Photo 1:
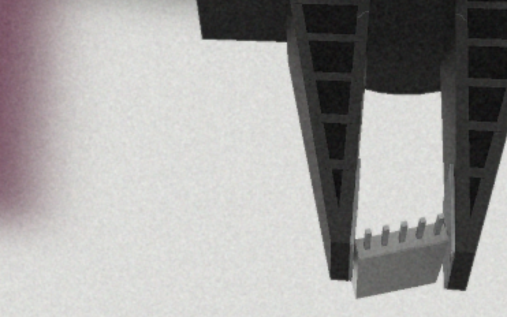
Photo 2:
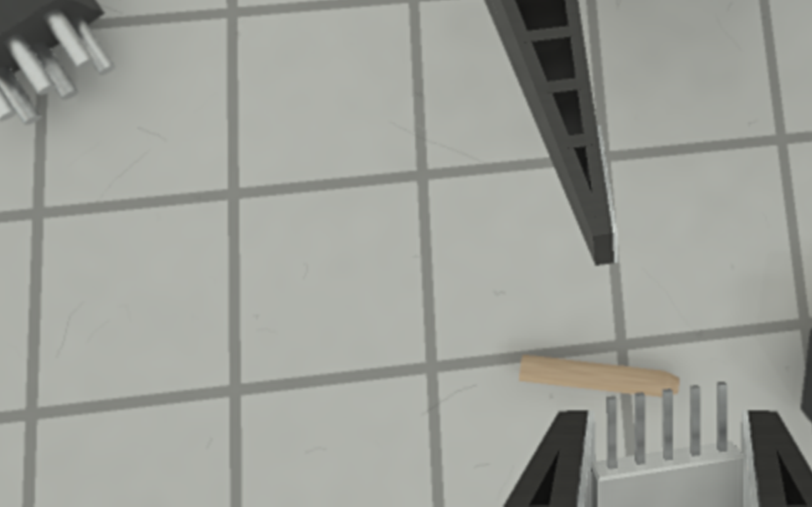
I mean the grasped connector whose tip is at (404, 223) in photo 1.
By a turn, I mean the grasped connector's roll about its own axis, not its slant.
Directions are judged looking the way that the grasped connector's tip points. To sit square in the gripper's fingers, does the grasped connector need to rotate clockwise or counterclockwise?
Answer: counterclockwise
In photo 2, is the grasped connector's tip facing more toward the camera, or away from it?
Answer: toward
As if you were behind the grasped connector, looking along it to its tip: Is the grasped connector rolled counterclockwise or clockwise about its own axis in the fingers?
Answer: clockwise
